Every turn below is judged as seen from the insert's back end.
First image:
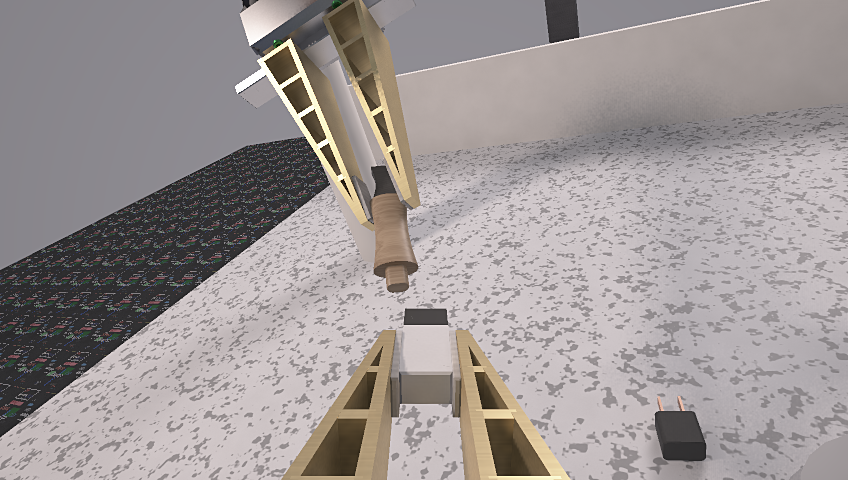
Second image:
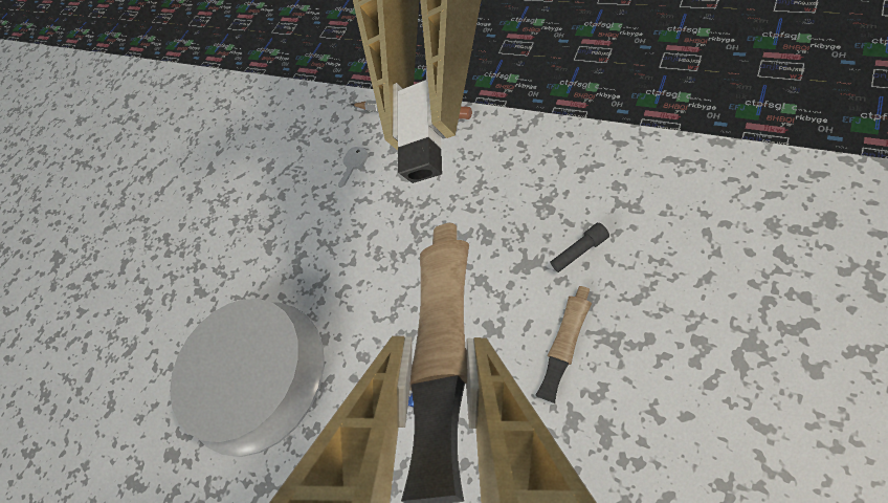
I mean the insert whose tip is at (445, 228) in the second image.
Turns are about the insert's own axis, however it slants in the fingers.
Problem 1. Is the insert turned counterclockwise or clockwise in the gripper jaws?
Counterclockwise
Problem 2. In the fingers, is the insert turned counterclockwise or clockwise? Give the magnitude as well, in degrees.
27° counterclockwise
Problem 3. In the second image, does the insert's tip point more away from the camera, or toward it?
Away
